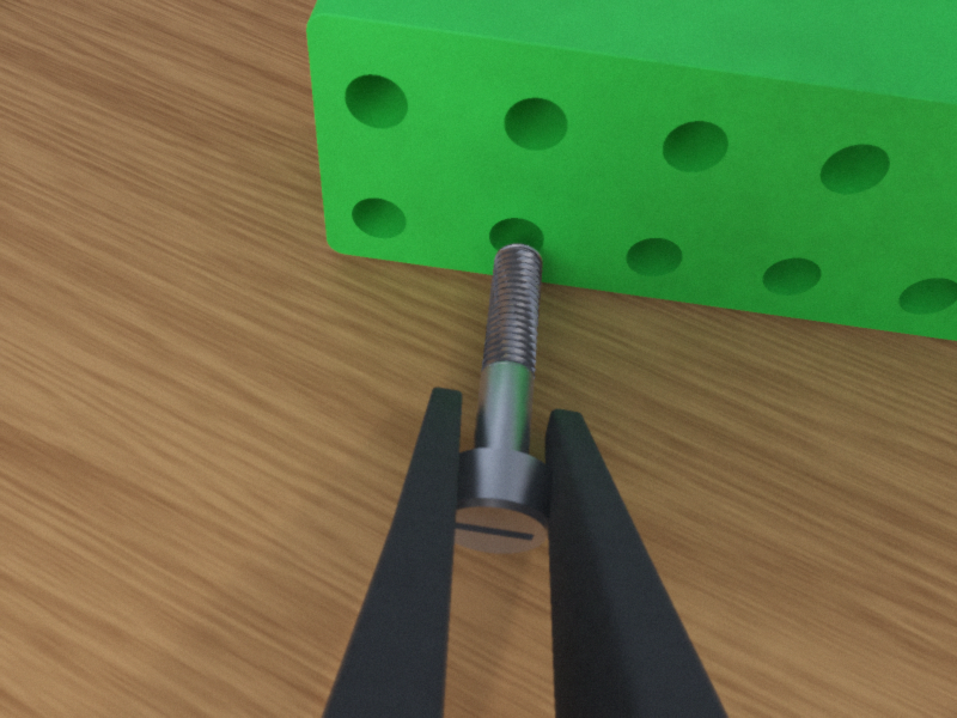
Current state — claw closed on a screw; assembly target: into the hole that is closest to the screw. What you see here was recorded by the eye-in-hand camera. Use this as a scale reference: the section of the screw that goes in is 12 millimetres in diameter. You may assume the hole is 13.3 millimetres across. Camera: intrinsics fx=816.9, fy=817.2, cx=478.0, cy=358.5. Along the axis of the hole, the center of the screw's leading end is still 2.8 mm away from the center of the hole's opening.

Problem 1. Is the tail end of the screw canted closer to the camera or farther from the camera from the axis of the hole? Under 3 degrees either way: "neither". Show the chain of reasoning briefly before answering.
If it were straight, the screw would be seen about 47° from end-on
It's seen about 46° from end-on
Its tail end leans 47 - 46 = 1° closer to the camera, so its tip points farther from the camera
So: neither
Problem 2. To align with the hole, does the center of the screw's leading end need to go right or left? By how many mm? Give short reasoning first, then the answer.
Tip at (518, 259), hole at (516, 238)
Gap along the axis ≈ 2.8 mm
Pushed straight in, it lands at (519, 251)
Its miss has a component of 4.7 px right
Scale that way ≈ 4.12 px/mm
Offset = 4.7 / 4.12 = 1.1 mm
So: 1.1 mm left
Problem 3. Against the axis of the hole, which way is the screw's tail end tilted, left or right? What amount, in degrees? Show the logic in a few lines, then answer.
Tip at (518, 259)
50 mm back along its center line: (501, 435)
If it were straight, that would be at (498, 435)
The difference has a component of 3.8 px right
At about 4.85 px/mm, that's 3.8 / 4.85 = 0.8 mm
Its tail end leans asin(0.8 / 50) = 1° that way, so its tip points left
So: 1 degree right
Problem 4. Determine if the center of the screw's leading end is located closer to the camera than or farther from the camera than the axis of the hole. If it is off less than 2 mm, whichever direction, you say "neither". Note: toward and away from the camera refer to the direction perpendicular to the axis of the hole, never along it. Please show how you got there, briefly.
Tip at (518, 259), hole at (516, 238)
Gap along the axis ≈ 2.8 mm
Pushed straight in, it lands at (519, 251)
Its miss has a component of 12.5 px farther from the camera
Scale that way ≈ 2.92 px/mm
Offset = 12.5 / 2.92 = 4.3 mm
So: farther
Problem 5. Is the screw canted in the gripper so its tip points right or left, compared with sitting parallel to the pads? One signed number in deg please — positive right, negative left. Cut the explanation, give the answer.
-1
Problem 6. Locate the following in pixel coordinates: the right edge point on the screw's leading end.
(542, 261)
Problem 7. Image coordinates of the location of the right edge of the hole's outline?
(543, 241)
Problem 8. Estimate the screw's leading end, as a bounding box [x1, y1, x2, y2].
[495, 242, 542, 275]
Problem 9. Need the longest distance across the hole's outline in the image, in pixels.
55
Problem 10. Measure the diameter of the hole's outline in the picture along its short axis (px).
39
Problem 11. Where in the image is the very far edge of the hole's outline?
(514, 257)
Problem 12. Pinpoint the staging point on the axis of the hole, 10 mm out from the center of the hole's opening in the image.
(512, 268)
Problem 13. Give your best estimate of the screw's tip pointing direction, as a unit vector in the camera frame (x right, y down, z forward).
[0.10, -0.80, 0.59]
